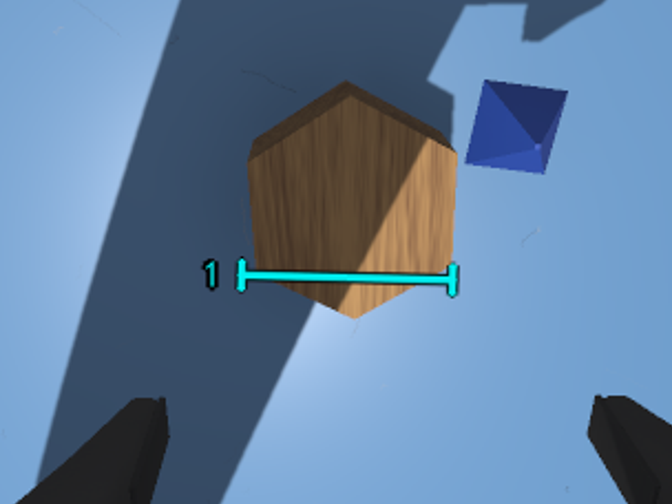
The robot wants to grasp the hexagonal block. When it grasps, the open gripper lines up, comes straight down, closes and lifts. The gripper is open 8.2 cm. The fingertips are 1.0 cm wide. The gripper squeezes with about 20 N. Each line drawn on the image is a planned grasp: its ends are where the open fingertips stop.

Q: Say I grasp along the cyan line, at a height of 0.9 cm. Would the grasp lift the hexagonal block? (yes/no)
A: no
